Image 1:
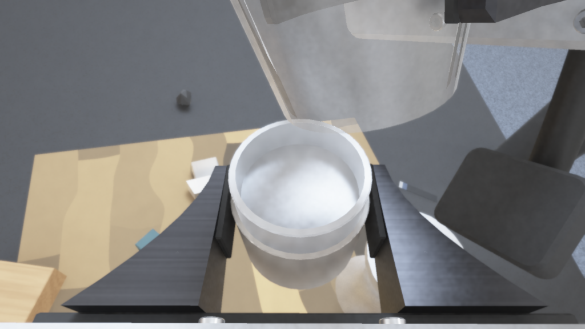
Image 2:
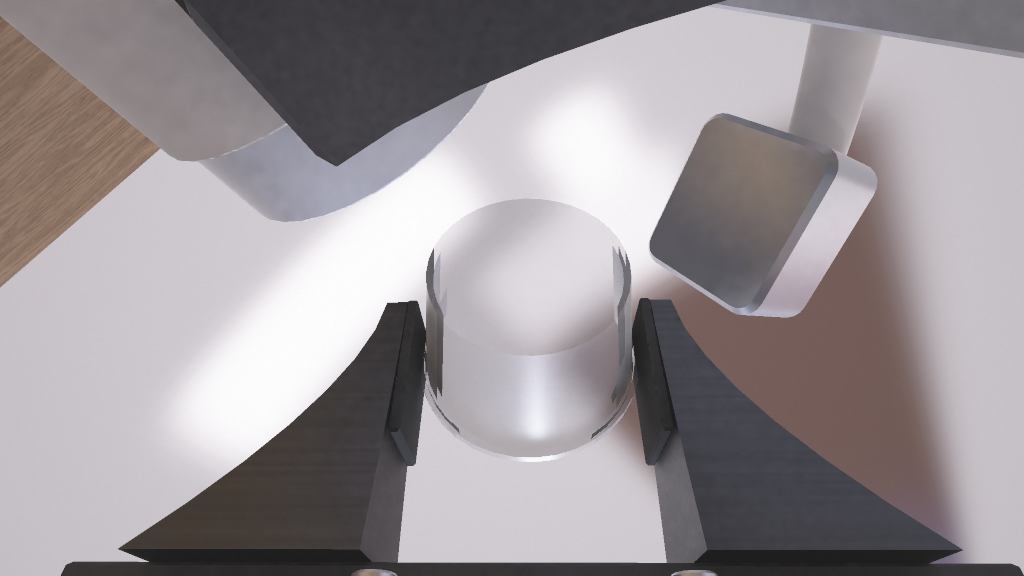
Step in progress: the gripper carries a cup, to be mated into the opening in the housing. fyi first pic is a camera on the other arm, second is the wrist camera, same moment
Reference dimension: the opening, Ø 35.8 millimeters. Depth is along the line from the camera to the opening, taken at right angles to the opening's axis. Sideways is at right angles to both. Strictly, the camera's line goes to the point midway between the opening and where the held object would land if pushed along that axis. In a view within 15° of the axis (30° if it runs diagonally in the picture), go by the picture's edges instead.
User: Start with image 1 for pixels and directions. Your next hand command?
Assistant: Tilt the cup's back end 16° to the right and 19° toward the viewer, pivoting on its leading end. Move the cup 1.3 cm to the left. Then push it straight in.
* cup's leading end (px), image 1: [363, 91]
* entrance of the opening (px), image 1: [299, 169]
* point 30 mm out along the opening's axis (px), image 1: [299, 82]
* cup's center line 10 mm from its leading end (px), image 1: [356, 38]
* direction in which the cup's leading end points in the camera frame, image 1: [0.25, 0.81, 0.53]
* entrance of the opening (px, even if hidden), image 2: [369, 108]
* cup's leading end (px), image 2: [528, 268]
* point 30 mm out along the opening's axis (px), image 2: [478, 245]
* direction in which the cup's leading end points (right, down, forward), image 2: [-0.03, -0.62, -0.78]
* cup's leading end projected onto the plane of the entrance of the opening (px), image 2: [422, 119]
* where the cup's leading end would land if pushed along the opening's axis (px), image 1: [345, 177]
